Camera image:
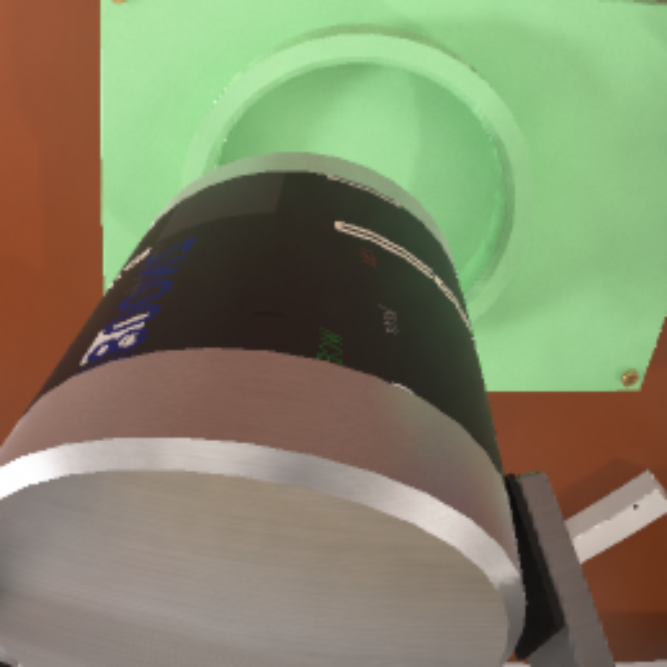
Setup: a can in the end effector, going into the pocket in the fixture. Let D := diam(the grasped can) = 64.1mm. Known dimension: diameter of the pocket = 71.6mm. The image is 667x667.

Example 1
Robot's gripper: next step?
Shift the can 11.8 mm to the right and 5.7 mm nearer to the camera. Then push it straight in.

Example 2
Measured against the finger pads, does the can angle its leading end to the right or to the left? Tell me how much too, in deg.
13° right

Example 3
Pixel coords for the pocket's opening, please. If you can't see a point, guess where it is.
(357, 215)

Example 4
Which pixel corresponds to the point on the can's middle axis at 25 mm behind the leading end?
(281, 375)

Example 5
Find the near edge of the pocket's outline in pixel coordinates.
(367, 65)

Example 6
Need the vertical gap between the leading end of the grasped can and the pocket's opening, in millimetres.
31.0

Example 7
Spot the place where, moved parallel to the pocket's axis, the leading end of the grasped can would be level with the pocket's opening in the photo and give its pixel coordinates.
(305, 234)

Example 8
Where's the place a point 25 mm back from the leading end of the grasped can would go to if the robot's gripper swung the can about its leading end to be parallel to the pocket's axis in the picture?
(281, 375)
